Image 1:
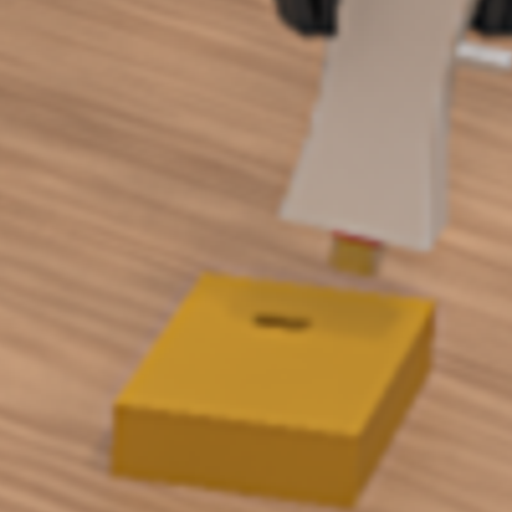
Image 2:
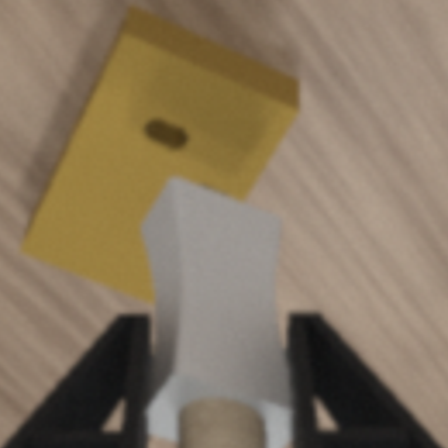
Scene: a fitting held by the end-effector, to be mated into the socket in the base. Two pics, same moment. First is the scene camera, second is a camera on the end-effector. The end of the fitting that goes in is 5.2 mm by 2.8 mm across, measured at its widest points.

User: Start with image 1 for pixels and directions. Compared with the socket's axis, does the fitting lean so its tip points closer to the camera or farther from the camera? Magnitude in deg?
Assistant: farther, 3 degrees
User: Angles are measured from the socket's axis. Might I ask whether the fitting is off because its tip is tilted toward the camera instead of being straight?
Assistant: No
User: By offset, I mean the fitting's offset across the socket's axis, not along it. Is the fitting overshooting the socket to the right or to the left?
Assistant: right
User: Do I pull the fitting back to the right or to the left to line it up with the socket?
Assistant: left
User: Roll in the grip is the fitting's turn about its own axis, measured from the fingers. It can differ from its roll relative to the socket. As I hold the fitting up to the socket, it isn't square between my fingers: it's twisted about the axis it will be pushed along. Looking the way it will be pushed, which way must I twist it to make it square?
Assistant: Counterclockwise
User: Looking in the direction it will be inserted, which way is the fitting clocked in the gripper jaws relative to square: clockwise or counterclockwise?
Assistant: Clockwise
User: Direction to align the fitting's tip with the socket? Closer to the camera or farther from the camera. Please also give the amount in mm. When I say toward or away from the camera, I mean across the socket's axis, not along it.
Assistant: farther, 2.6 mm
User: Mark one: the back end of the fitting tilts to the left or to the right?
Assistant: right
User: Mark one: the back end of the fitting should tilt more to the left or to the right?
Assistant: left
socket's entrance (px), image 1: (280, 321)
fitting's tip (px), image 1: (354, 268)
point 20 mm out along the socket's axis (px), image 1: (292, 131)
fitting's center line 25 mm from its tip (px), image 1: (396, 32)
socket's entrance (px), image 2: (166, 135)
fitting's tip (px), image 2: (210, 196)
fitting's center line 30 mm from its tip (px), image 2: (219, 379)
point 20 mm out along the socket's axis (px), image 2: (151, 231)
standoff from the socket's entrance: 7.0 mm
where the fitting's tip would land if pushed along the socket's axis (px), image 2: (213, 164)
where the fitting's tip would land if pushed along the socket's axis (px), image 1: (350, 334)
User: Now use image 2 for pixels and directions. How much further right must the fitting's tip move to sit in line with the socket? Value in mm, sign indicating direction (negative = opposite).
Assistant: -6.3
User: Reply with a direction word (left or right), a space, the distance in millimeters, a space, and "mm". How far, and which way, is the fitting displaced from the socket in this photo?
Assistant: right 6.3 mm
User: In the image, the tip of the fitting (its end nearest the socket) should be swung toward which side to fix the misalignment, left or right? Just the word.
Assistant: right
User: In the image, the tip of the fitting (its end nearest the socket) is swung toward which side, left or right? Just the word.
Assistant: left
